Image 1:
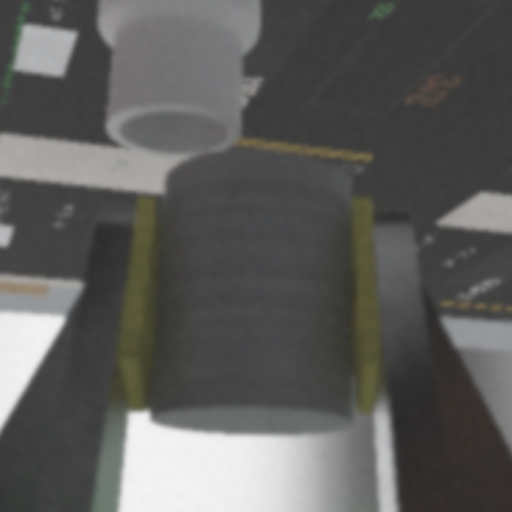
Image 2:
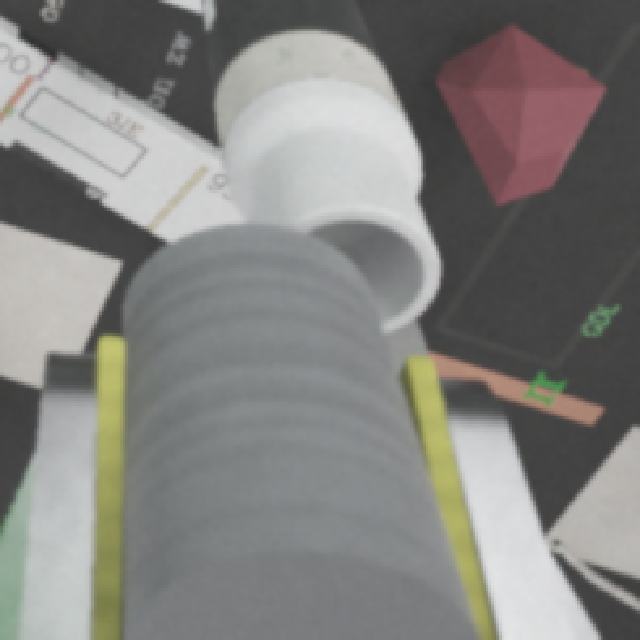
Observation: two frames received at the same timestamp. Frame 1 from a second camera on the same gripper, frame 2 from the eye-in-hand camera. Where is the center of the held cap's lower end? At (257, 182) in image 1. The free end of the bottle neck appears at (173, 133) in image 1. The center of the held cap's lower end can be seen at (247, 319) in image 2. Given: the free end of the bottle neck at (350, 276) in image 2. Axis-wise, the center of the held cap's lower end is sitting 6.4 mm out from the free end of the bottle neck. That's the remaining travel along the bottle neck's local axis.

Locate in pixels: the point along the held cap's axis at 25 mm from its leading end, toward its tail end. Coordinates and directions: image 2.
(293, 614)
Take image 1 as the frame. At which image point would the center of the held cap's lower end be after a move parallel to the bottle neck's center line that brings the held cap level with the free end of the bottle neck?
(258, 134)
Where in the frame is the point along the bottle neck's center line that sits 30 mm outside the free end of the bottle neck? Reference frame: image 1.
(161, 379)
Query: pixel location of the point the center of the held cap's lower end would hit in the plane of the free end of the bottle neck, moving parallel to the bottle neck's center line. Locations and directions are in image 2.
(240, 267)
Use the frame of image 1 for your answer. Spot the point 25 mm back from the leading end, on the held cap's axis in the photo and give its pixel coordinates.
(252, 392)
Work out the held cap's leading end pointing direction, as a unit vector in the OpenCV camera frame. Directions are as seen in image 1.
[0.01, -0.90, 0.43]
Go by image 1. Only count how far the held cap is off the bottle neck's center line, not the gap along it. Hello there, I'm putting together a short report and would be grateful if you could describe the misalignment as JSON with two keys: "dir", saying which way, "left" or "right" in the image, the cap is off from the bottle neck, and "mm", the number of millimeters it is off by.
{"dir": "right", "mm": 10.5}
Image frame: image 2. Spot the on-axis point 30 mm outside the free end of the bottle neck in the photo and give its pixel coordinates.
(444, 609)
